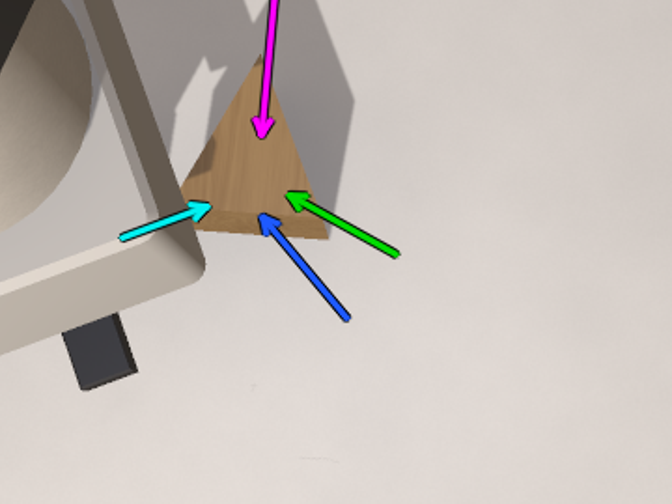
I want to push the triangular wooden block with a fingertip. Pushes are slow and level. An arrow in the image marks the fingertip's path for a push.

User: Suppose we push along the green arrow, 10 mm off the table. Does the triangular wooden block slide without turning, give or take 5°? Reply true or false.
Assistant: false
